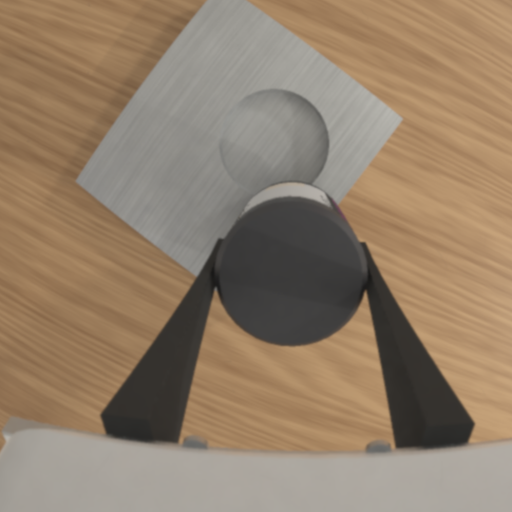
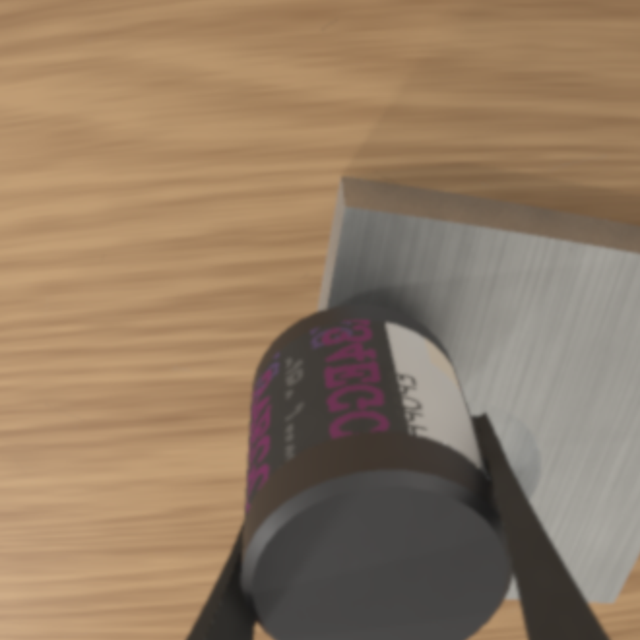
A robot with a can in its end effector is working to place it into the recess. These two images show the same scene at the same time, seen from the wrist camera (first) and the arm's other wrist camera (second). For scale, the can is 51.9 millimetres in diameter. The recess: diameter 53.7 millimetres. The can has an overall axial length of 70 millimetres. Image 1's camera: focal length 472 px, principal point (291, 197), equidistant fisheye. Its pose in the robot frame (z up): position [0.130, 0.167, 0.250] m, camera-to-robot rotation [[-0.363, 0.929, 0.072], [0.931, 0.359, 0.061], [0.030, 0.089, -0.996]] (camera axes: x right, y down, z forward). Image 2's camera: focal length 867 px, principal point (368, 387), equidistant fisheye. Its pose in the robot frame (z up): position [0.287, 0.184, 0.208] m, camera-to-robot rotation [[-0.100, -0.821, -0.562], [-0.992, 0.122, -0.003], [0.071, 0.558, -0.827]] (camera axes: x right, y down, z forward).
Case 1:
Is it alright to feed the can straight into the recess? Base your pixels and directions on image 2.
Not yet. Swing the can's back end 3° away from the camera, pivoting on its leading end. Move the can 21.3 mm right and 38.7 mm away from the camera. Then guide it straight in.
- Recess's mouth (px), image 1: (274, 143)
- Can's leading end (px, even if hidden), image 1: (292, 234)
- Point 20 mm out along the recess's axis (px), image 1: (273, 142)
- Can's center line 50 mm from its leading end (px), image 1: (291, 262)
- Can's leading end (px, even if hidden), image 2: (354, 394)
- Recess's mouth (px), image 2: (449, 477)
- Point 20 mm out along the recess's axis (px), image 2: (460, 525)
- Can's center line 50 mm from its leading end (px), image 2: (371, 519)
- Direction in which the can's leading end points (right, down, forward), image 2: [-0.08, -0.51, 0.86]
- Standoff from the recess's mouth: 6.6 mm
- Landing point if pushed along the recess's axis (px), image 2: (353, 379)
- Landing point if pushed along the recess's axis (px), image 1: (291, 232)
